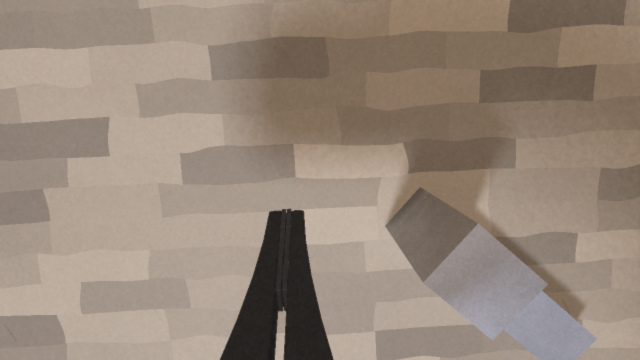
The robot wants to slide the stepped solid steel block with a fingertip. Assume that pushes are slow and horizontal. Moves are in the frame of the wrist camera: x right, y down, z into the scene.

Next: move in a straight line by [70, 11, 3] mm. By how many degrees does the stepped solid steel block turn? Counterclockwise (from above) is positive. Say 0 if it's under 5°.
-9
